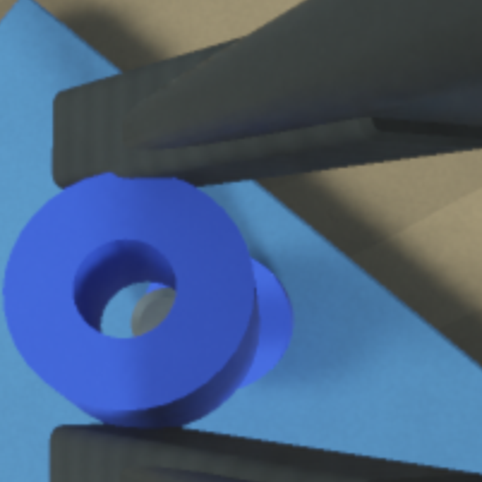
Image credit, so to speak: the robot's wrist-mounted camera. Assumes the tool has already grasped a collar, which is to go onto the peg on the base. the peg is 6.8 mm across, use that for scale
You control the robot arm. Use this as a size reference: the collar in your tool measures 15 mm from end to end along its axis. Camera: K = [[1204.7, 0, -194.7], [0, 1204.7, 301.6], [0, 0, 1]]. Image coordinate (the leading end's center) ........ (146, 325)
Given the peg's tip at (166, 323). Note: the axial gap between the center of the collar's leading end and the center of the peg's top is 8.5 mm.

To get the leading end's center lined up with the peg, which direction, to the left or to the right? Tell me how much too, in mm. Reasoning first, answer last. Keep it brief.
Leading end at (146, 325), peg at (166, 323)
Gap along the axis ≈ 8.5 mm
Pushed straight on, it lands at (159, 324)
Its miss has a component of 7.0 px to the left
Scale that way ≈ 10.92 px/mm
Offset = 7.0 / 10.92 = 0.6 mm
Answer: right, 0.6 mm
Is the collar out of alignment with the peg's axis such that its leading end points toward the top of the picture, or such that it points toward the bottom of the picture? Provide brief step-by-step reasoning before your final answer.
Leading end at (146, 325)
10 mm back along its center line: (132, 301)
If it were straight, that would be at (128, 326)
The difference has a component of 24.5 px toward the top of the picture
At about 12.37 px/mm, that's 24.5 / 12.37 = 2.0 mm
Its back end leans asin(2.0 / 10) = 12° that way, so its leading end points toward the bottom of the picture
Answer: down
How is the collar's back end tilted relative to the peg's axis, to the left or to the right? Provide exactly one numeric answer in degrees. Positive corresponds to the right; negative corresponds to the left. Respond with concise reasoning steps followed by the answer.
Leading end at (146, 325)
10 mm back along its center line: (132, 301)
If it were straight, that would be at (128, 326)
The difference has a component of 3.1 px to the right
At about 12.67 px/mm, that's 3.1 / 12.67 = 0.2 mm
Its back end leans asin(0.2 / 10) = 1° that way, so its leading end points to the left
Answer: 1
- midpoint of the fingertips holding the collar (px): (104, 307)
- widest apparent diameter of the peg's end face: 53 px
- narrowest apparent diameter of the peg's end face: 50 px
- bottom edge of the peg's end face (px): (166, 348)
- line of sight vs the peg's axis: 7°
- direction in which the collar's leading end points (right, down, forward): [0.37, 0.21, 0.91]
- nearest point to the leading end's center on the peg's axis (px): (153, 323)
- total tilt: 12°
